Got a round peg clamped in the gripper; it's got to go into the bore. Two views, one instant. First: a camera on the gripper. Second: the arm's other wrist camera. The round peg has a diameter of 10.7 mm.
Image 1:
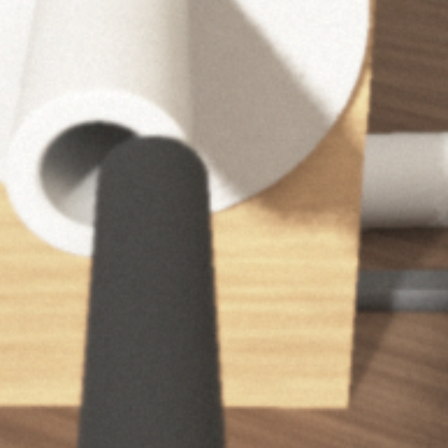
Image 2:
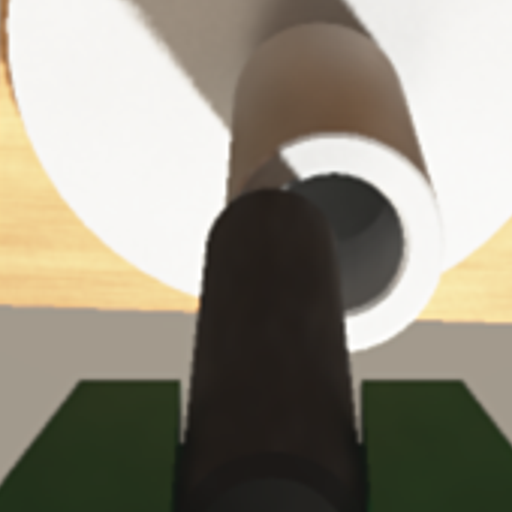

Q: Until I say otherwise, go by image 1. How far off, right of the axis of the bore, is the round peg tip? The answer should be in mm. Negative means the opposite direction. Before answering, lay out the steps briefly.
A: Tip at (153, 180), bore at (100, 177)
Gap along the axis ≈ 1.2 mm
Pushed straight in, it lands at (153, 174)
Its miss has a component of 52.9 px right
Scale that way ≈ 10.54 px/mm
Offset = 52.9 / 10.54 = 5.0 mm
=> 5.0
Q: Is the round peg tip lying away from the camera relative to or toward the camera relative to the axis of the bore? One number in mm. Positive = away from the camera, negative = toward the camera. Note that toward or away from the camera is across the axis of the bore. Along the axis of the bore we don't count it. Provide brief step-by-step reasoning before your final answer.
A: Image 1: tip at (153, 180), bore at (100, 177)
Image 2: tip at (271, 250), bore at (333, 243)
Let g be the gap along the axis, d the offset away from image 1's camera, and s the offset to the right in image 1
s ≈ 5.0 mm
In image 1 it looks -0.1 mm out along the axis: 0.47 g + 0.88 d - 0.03 s = -0.1
In image 2 it looks 0.0 mm out along the axis: 0.24 g - 0.96 d - 0.17 s = 0.0
Solving: g = 1.2 mm, d = -0.6 mm
=> -0.6
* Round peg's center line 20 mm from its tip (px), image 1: (152, 293)
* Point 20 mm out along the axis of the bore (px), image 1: (92, 289)
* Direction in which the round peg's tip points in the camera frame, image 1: [0.00, -0.42, 0.91]
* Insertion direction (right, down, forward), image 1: [0.00, -0.42, 0.91]
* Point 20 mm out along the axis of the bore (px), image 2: (340, 310)
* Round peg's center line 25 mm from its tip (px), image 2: (271, 338)
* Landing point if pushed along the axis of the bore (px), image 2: (271, 246)
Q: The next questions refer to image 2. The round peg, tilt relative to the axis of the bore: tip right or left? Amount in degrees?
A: 0 degrees
